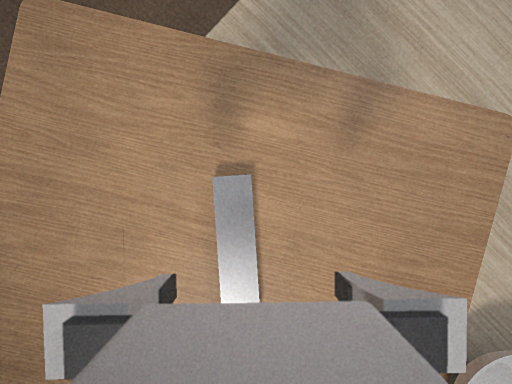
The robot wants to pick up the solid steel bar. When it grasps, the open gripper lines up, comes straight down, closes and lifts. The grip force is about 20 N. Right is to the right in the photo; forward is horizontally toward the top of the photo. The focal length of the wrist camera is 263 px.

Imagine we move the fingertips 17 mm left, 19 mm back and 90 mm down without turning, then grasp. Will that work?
Yes.

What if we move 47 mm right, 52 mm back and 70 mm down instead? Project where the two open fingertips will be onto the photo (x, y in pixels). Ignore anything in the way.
(258, 314) and (364, 312)

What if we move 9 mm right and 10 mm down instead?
(196, 278) and (343, 276)

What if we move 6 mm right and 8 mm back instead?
(188, 298) and (345, 296)

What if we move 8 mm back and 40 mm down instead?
(193, 274) and (316, 272)
